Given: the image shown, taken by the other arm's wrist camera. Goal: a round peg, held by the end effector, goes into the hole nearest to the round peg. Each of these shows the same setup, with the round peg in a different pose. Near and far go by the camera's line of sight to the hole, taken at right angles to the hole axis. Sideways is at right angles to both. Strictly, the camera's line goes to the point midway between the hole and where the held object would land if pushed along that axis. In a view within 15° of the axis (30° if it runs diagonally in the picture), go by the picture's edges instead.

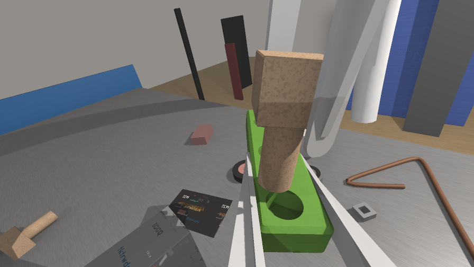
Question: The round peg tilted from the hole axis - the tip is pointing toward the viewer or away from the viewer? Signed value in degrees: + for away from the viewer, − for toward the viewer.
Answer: -5

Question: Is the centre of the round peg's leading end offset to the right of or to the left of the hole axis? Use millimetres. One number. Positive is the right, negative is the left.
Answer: -6.4

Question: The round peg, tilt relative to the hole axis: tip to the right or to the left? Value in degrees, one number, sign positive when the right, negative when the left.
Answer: 0
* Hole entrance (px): (284, 203)
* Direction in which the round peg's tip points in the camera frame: [-0.06, 0.89, 0.46]

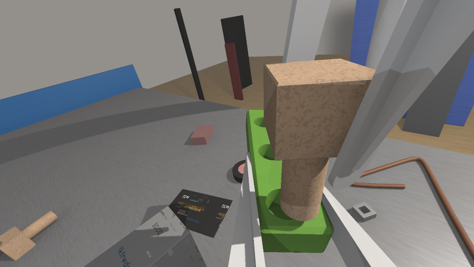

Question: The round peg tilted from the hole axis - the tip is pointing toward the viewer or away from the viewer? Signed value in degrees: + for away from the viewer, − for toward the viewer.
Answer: 0

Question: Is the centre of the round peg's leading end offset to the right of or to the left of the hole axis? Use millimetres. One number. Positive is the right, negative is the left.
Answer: 6.0

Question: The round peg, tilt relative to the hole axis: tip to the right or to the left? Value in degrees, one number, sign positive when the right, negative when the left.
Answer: 6
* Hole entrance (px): (284, 203)
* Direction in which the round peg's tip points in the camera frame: [0.07, 0.87, 0.48]

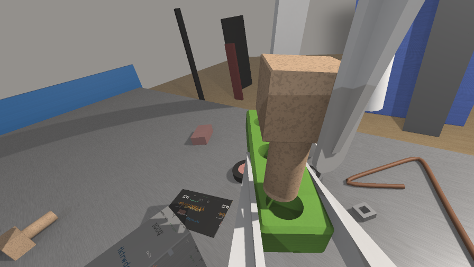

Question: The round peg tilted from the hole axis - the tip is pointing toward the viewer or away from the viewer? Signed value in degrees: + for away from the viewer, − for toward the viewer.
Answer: -1

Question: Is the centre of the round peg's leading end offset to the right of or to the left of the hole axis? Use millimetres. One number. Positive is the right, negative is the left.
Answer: -3.2

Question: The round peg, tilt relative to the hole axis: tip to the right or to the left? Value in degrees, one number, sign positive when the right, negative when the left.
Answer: 0
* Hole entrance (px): (284, 203)
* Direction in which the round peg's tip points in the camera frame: [-0.04, 0.86, 0.52]

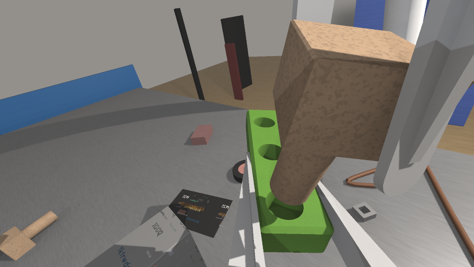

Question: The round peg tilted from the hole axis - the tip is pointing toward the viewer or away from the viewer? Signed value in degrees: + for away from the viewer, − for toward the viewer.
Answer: 9

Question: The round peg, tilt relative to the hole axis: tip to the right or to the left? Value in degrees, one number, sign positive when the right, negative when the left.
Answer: -8
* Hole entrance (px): (284, 203)
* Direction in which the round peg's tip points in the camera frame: [-0.10, 0.73, 0.68]

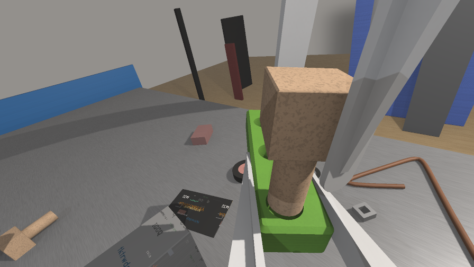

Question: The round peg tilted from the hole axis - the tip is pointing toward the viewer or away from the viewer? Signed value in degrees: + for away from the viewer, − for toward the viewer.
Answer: 0

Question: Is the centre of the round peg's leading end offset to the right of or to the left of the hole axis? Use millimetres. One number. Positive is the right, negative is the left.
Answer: 0.0

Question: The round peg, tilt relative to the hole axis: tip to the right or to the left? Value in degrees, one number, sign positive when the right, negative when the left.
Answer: 0
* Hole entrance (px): (284, 203)
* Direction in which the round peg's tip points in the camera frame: [-0.03, 0.85, 0.52]

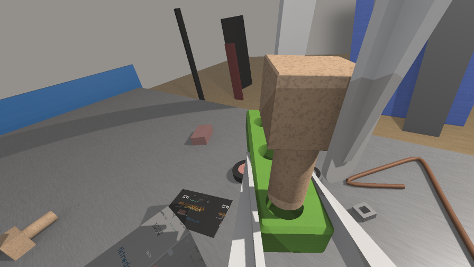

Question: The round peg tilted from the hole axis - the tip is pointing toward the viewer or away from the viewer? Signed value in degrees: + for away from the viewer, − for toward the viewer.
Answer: 0

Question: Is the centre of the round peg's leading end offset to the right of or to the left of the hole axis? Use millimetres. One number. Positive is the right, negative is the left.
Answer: -0.3

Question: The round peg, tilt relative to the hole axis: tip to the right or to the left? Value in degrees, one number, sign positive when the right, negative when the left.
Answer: 0
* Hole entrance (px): (284, 203)
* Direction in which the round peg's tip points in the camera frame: [-0.03, 0.85, 0.52]

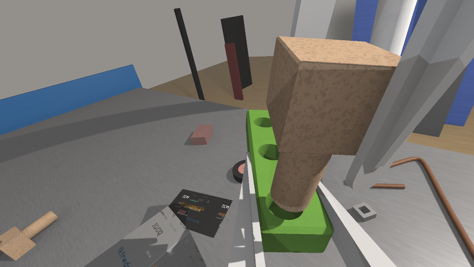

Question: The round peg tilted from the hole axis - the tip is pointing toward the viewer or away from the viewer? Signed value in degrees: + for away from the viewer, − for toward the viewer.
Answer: 4

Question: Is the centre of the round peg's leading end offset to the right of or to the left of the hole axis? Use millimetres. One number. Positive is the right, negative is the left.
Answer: 1.3

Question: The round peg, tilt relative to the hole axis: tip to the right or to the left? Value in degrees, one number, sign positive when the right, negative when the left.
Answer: -3
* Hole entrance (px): (284, 203)
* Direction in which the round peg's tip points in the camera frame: [-0.06, 0.80, 0.59]

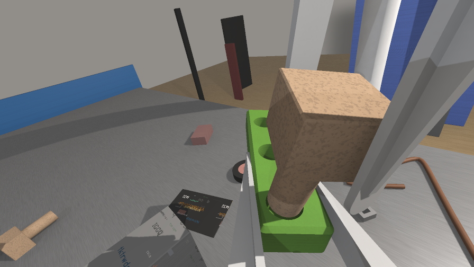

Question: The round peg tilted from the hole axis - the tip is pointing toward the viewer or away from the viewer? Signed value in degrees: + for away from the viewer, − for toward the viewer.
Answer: 8

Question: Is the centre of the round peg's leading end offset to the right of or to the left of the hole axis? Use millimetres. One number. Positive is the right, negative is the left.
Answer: -0.2

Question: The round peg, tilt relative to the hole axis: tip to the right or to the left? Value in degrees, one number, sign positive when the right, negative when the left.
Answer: -7
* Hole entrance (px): (284, 203)
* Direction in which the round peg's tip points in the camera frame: [-0.09, 0.74, 0.66]
